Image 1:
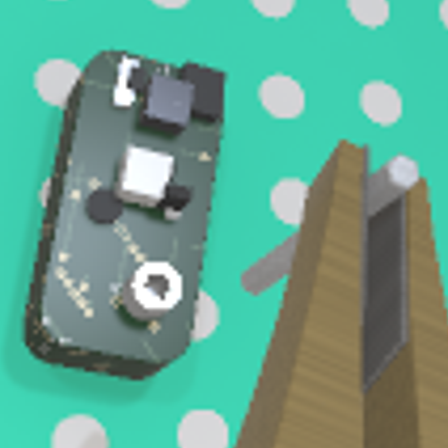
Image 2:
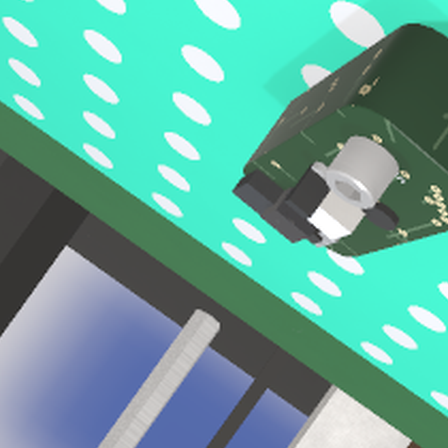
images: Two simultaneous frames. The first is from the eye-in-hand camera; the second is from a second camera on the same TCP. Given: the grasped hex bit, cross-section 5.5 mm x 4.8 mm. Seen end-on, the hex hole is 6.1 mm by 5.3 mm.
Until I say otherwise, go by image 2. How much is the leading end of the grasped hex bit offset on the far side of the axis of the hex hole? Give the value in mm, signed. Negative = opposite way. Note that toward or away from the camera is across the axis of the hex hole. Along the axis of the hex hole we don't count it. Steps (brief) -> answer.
Image 2: leading end at (209, 317), hex hole at (348, 191)
Image 1: leading end at (253, 281), hex hole at (157, 285)
Let g be the gap along the axis, d the offset away from image 2's camera, and s the offset to the right in image 2
s ≈ -6.7 mm
In image 2 it looks 29.0 mm out along the axis: 0.93 g + 0.36 d + 0.01 s = 29.0
In image 1 it looks 10.6 mm across the axis (down is positive): -0.77 d - 0.64 s = 10.6
Solving: g = 34.4 mm, d = -8.2 mm
=> -8.2
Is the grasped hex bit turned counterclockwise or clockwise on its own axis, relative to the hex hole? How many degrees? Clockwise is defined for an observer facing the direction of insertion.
Can't tell exactly from this view: somewhere between 26° clockwise and 5° counterclockwise. I'd look again from closer, or from another side.
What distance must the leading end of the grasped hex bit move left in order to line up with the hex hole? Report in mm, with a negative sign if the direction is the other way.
-6.7
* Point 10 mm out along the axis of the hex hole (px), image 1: (172, 272)
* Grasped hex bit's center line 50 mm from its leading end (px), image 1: (373, 193)
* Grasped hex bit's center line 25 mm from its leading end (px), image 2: (122, 438)
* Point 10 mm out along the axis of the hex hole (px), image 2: (315, 237)
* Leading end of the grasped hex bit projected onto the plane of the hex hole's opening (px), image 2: (327, 153)
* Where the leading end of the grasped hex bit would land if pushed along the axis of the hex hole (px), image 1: (192, 325)
